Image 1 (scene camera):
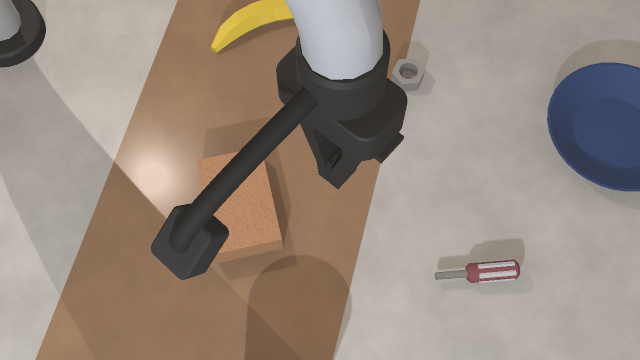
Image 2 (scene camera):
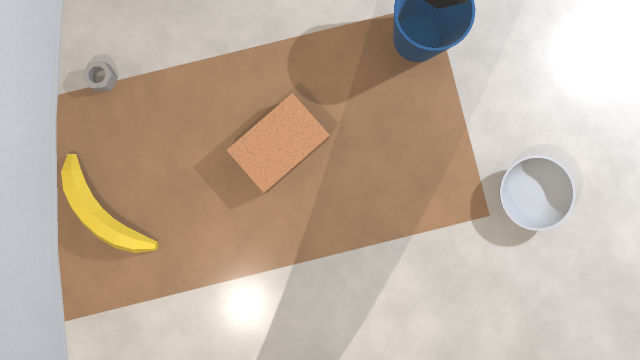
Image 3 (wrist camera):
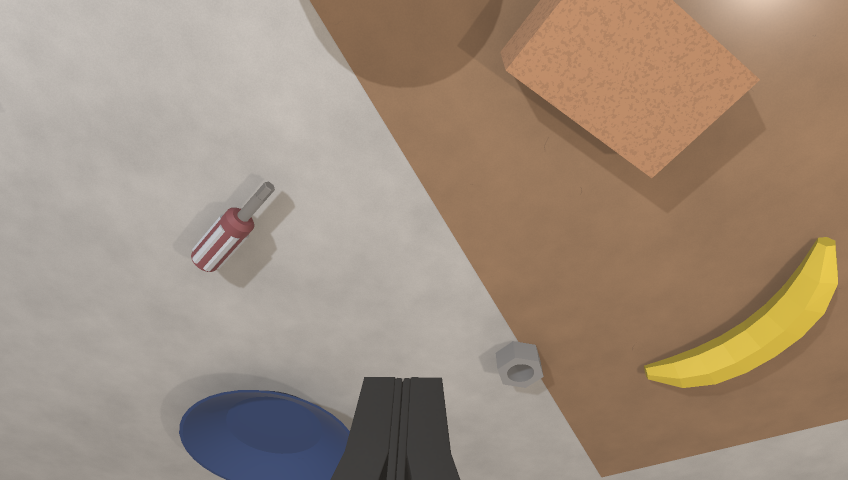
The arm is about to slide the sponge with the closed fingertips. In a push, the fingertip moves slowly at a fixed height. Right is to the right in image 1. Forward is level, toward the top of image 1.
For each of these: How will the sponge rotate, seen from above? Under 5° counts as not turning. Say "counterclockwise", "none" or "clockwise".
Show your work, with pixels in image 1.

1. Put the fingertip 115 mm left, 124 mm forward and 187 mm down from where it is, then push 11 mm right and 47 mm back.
Center of mass: [239, 204]
Path: [225, 136] to [233, 177]
Looking along the push, its line passes 1 mm right of the center of mass.
That leaves almost no lever to turn it.
Answer: none
